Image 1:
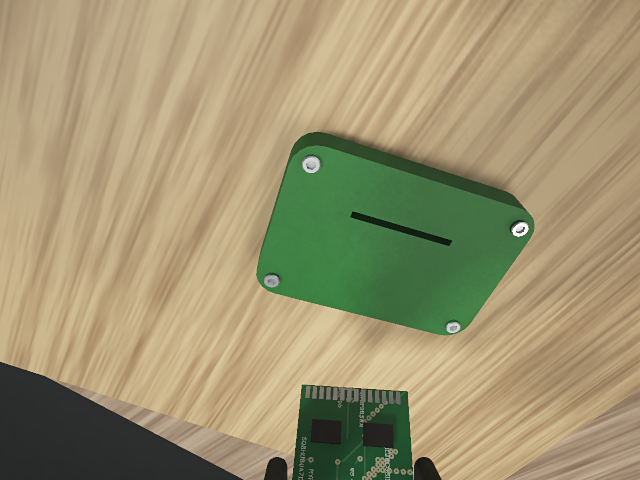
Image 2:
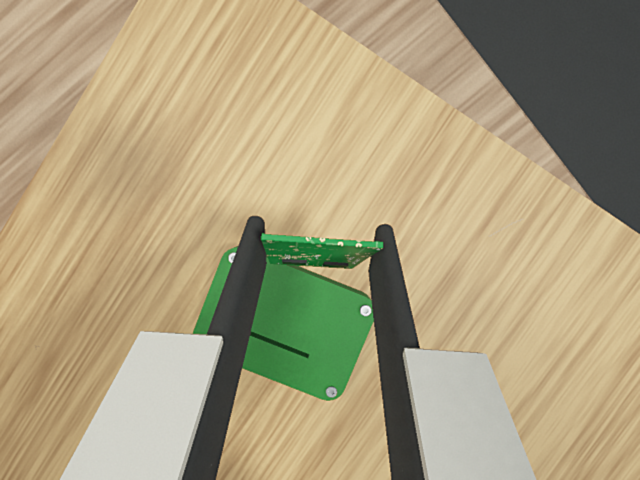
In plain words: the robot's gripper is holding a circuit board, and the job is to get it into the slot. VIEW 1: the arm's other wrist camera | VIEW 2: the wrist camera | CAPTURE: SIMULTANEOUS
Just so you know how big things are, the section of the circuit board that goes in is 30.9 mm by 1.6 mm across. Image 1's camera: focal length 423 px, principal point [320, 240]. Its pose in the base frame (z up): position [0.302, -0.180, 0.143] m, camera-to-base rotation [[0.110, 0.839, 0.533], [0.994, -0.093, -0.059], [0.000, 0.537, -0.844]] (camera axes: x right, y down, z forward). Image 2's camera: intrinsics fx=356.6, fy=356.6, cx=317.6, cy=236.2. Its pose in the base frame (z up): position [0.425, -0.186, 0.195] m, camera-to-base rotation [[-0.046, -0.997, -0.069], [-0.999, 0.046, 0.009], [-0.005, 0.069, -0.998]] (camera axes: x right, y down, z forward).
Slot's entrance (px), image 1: [402, 229]
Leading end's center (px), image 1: [354, 388]
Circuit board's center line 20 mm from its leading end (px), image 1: [352, 463]
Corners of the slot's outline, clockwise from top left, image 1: [352, 211], [452, 240], [449, 246], [349, 217]
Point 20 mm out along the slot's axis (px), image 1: [415, 270]
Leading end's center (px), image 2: [311, 264]
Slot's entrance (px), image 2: [276, 343]
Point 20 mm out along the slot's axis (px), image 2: [270, 362]
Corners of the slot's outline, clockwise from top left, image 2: [245, 328], [309, 354], [308, 358], [243, 333]
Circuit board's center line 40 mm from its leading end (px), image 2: [321, 244]
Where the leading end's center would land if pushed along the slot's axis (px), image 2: [312, 256]
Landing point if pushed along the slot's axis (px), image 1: [349, 330]
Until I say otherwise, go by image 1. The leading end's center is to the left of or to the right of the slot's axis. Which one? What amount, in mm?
Left, 21 mm
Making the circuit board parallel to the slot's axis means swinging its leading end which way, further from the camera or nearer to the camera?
Further
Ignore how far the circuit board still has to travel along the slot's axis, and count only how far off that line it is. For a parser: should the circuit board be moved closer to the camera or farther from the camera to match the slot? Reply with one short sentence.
It should be moved closer to the camera.
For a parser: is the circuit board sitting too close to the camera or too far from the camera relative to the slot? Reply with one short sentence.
It is too far from the camera.
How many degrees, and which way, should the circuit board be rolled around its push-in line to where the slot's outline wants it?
18° clockwise.
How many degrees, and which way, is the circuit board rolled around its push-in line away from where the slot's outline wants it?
18° counterclockwise.
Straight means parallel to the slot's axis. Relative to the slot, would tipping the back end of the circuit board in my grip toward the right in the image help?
Yes
